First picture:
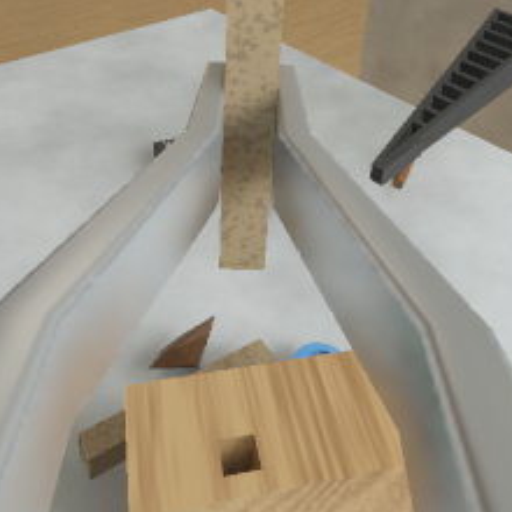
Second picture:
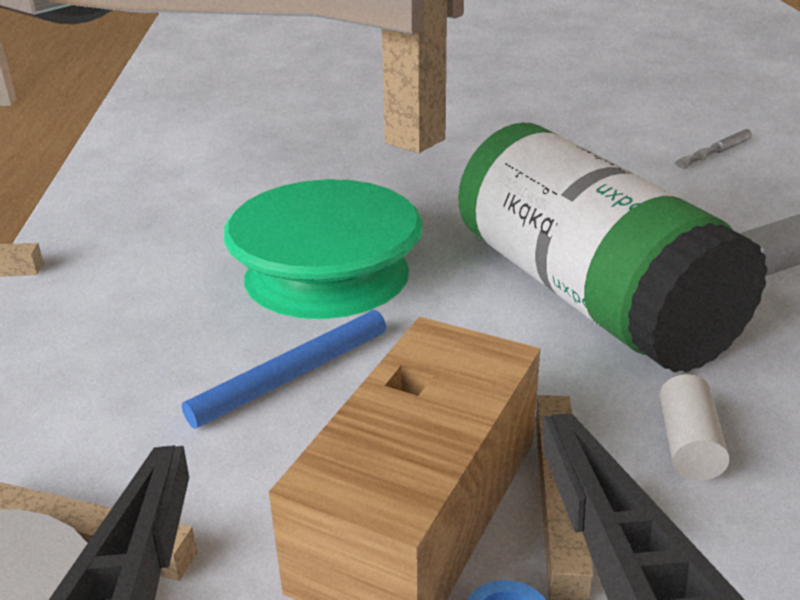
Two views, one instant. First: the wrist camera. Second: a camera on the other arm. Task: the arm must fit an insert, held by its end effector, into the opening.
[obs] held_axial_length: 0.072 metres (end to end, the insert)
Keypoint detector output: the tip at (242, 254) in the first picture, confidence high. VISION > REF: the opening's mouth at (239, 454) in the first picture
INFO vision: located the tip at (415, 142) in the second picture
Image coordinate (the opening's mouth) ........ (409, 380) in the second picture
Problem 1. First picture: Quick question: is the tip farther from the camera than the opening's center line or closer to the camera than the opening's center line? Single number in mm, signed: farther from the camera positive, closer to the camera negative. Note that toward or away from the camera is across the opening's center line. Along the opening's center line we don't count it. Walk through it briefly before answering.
The first picture: tip at (242, 254), opening at (239, 454)
The second picture: tip at (415, 142), opening at (409, 380)
Let g be the gap along the axis, d the offset away from the first picture's camera, and s the offset to the right in the first picture
s ≈ -2.0 mm
In the first picture it looks 40.4 mm out along the axis: 0.55 g + 0.83 d + 0.01 s = 40.4
In the second picture it looks 56.7 mm out along the axis: 0.79 g - 0.39 d - 0.47 s = 56.7
Solving: g = 71.3 mm, d = 1.5 mm
Answer: 1.5

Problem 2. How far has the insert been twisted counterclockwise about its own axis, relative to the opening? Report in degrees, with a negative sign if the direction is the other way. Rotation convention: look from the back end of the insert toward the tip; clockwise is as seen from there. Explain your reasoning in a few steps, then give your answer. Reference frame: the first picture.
Across its tip, its midline runs from (220, 254) to (264, 255)
Matched to the opening, that would run from (220, 257) to (263, 252)
So it's rolled about 12° clockwise
Answer: -12

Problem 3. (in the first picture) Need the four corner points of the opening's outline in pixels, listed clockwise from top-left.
(217, 440), (254, 433), (261, 469), (223, 477)

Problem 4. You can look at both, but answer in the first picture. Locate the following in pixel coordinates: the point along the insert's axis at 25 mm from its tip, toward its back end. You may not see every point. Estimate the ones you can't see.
(246, 166)

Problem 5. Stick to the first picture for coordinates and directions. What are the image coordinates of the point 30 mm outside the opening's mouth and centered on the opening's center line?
(243, 381)

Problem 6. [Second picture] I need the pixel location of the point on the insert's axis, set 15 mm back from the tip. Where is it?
(414, 80)

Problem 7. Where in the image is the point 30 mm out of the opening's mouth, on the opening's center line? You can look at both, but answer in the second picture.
(408, 290)

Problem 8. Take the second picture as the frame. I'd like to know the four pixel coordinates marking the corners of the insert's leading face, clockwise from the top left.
(384, 143), (411, 130), (445, 140), (419, 154)

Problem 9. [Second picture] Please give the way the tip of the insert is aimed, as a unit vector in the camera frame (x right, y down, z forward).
[0.02, 0.84, 0.54]

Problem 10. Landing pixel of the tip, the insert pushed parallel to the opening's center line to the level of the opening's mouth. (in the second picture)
(417, 378)

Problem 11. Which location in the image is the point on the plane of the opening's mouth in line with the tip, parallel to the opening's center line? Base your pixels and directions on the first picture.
(232, 449)

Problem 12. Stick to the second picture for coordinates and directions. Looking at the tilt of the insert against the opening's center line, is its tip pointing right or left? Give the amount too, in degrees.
0 deg

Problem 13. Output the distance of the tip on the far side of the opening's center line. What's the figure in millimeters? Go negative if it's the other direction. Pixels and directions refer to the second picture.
0.7

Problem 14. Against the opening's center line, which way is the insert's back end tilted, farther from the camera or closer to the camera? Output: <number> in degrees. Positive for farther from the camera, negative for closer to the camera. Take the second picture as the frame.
0
